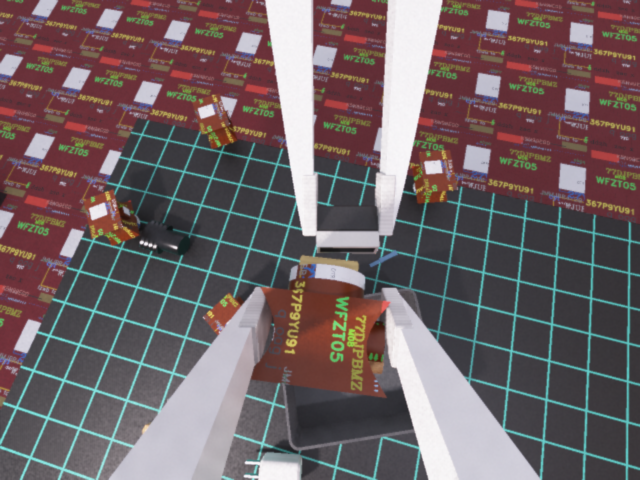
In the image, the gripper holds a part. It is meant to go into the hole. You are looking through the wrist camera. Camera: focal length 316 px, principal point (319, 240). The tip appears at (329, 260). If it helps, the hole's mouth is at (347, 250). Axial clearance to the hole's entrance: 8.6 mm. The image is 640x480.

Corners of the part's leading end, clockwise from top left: (302, 255), (357, 261), (356, 265), (303, 259)
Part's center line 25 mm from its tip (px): (323, 312)
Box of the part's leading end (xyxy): [302, 255, 357, 265]
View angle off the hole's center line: 71°
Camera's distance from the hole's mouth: 16.6 cm
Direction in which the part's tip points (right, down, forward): [0.12, -0.93, 0.35]
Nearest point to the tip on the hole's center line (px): (347, 266)
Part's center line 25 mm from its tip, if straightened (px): (329, 313)
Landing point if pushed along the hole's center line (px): (329, 243)
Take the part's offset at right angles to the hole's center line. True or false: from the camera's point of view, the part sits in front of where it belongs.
True
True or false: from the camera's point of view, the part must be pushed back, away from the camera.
True
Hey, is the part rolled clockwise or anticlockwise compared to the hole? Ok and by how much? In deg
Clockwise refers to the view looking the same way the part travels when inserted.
0°
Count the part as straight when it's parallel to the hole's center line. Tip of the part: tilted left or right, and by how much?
Right by 6°
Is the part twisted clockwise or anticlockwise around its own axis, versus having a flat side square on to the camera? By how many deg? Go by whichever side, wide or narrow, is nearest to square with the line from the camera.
Anticlockwise, 1°
